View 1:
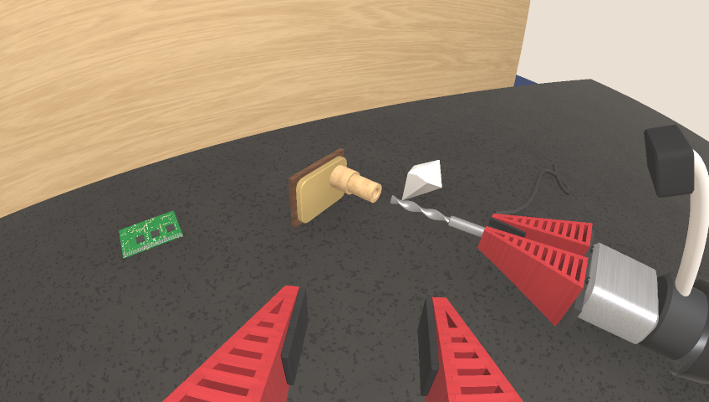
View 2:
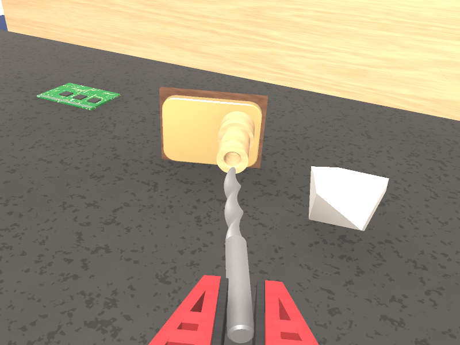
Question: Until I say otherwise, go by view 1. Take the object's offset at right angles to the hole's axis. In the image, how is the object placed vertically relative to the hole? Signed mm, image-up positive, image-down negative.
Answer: +0.9 mm
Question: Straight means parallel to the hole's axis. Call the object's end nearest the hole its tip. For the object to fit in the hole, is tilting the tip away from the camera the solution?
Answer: Yes
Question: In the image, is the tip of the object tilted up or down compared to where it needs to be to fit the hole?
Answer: down
